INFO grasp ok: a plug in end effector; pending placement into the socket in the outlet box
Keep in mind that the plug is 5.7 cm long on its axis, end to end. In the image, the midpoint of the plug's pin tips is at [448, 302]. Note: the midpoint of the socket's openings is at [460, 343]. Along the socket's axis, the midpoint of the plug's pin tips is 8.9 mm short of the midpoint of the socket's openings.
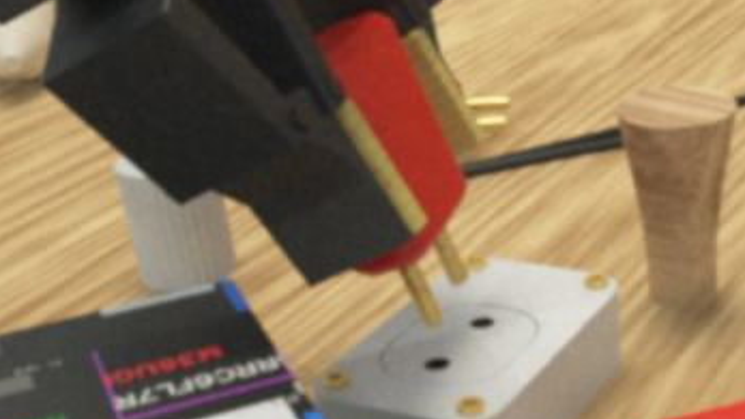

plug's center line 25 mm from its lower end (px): [396, 194]
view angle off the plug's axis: 71.1°
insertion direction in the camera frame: [0.04, 0.86, 0.51]
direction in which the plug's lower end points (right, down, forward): [0.36, 0.82, 0.44]
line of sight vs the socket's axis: 62.3°
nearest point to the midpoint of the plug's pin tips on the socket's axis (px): [455, 305]
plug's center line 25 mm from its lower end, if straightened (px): [434, 189]
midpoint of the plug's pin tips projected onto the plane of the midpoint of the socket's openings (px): [453, 340]

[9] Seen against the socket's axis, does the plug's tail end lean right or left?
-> left

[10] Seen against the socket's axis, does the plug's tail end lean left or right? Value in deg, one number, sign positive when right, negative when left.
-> -17.7

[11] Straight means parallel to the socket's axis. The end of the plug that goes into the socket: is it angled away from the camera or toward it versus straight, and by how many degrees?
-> Toward the camera, 6.1°

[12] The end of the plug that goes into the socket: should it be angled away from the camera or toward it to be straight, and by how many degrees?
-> Away from the camera, 6.1°

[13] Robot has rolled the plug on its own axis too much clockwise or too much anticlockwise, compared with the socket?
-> anticlockwise

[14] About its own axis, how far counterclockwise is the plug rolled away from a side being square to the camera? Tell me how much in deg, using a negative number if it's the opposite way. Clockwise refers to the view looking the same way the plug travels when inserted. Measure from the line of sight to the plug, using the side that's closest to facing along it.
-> -26.3
